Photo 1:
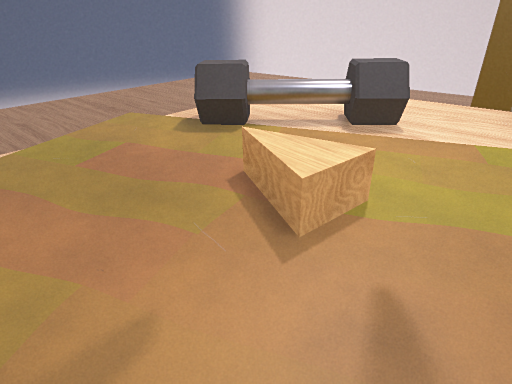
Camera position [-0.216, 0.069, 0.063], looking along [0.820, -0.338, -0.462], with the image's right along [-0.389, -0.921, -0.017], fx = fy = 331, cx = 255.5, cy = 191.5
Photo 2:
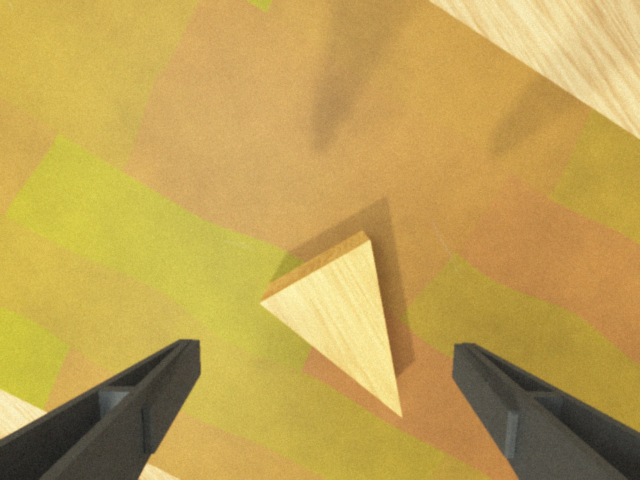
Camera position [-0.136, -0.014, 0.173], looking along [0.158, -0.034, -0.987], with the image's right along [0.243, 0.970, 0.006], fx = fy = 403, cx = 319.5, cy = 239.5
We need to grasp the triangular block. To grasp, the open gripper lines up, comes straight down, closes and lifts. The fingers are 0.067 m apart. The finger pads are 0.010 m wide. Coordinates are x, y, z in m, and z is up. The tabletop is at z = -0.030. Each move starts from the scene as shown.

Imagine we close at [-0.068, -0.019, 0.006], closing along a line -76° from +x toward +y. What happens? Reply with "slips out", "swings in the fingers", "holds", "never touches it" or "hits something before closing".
never touches it

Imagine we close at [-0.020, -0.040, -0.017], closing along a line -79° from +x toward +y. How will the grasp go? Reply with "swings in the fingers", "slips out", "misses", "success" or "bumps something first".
bumps something first
